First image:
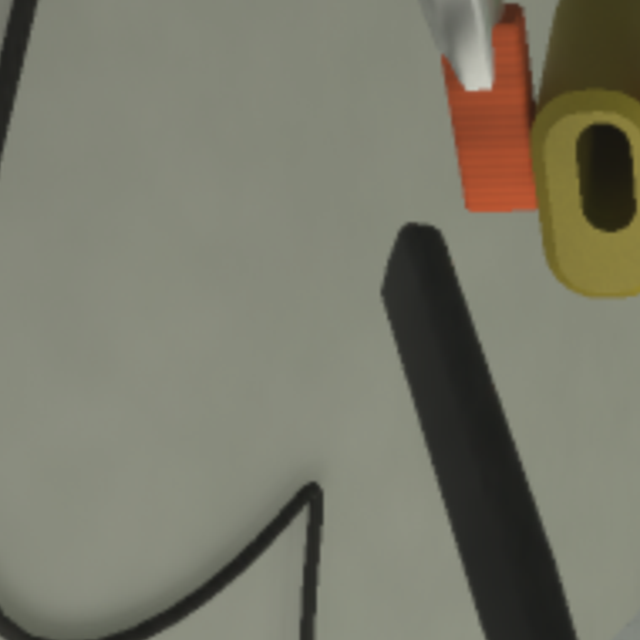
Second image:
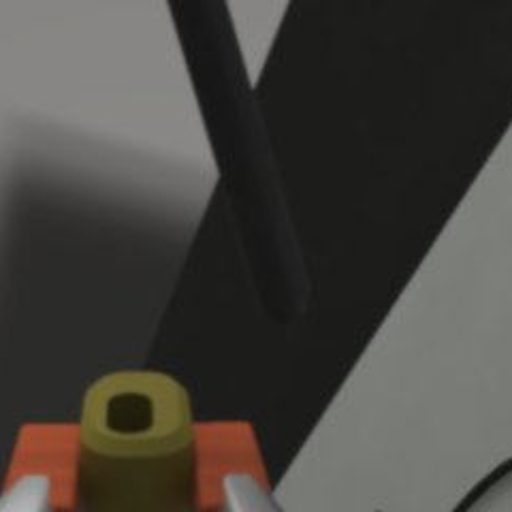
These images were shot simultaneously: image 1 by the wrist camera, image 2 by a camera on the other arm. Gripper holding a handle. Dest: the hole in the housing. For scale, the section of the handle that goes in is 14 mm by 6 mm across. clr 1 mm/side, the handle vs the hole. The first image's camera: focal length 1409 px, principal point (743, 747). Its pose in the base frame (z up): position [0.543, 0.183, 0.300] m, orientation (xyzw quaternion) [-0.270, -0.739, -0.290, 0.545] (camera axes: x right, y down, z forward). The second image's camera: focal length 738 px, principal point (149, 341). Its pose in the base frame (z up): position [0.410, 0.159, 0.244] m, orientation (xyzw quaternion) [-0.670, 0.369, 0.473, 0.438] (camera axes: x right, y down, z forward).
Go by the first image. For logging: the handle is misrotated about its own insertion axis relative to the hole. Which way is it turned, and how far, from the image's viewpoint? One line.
clockwise 29 degrees
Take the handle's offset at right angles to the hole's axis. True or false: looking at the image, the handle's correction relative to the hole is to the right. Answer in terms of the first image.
True
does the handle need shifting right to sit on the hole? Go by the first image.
yes
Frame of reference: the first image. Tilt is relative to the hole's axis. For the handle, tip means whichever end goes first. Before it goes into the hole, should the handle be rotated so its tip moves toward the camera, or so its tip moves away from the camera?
It should be rotated so its tip moves away from the camera.
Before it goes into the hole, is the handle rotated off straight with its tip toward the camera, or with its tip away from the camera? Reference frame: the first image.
It's rotated with its tip toward the camera.
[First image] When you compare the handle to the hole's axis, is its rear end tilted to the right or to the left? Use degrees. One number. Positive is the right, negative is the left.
21
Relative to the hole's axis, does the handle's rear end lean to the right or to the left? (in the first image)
right
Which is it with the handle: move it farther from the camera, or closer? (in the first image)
Move it closer to the camera, 10.0 mm.
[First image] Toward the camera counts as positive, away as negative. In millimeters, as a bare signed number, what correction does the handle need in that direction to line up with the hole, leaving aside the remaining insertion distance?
10.0
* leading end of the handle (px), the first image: (406, 248)
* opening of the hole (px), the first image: (606, 178)
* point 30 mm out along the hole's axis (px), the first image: (595, 283)
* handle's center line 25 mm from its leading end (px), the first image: (447, 375)
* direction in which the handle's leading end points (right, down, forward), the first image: [-0.32, -0.82, 0.48]
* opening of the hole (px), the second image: (129, 412)
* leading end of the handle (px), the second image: (291, 318)
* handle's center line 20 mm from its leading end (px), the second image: (256, 200)
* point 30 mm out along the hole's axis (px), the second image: (128, 236)
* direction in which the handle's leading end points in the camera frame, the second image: [0.30, 0.95, 0.12]
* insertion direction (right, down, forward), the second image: [0.00, 0.94, 0.35]
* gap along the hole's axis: 16.0 mm
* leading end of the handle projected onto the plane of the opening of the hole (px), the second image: (284, 407)
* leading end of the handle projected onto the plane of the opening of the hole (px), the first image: (422, 195)
